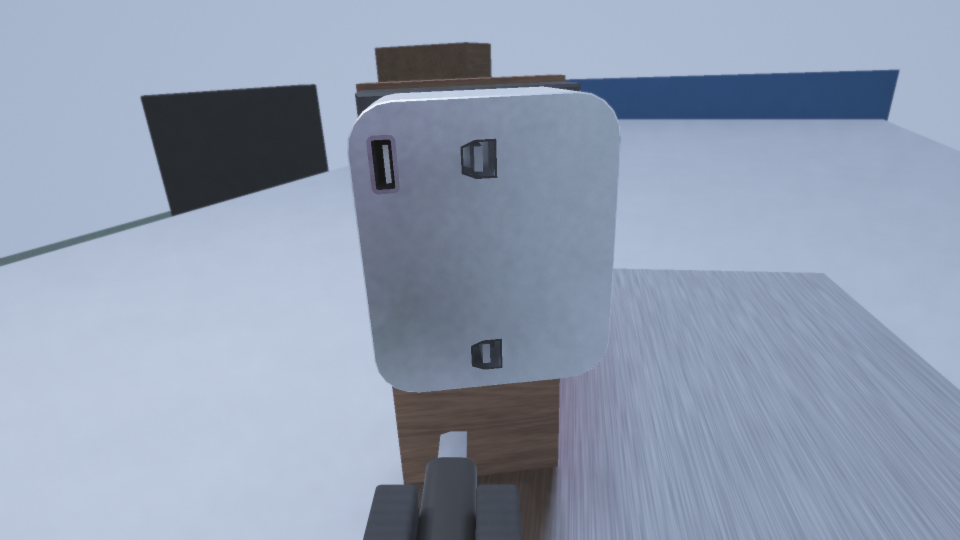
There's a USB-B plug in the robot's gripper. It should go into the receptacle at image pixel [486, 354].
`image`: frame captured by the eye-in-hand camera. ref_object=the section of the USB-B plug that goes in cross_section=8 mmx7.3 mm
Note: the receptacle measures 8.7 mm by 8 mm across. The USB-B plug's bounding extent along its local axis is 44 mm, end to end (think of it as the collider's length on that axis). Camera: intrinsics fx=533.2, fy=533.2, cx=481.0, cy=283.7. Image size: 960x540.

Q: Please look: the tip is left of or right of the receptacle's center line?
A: Left
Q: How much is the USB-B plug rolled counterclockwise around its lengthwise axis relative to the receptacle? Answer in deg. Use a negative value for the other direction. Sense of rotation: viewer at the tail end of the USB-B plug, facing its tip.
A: -2
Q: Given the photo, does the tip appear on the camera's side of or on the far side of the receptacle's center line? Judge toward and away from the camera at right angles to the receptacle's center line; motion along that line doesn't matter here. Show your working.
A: Tip at (453, 442), receptacle at (486, 354)
Gap along the axis ≈ 16.7 mm
Pushed straight in, it lands at (450, 407)
Its miss has a component of 45.1 px away from the camera
Scale that way ≈ 2.82 px/mm
Offset = 45.1 / 2.82 = 16.0 mm
So: Far side
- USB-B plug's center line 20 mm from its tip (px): (450, 496)
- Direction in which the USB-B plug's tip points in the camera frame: [0.00, -0.38, 0.92]
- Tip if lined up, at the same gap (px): (494, 385)
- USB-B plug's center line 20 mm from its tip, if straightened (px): (459, 495)
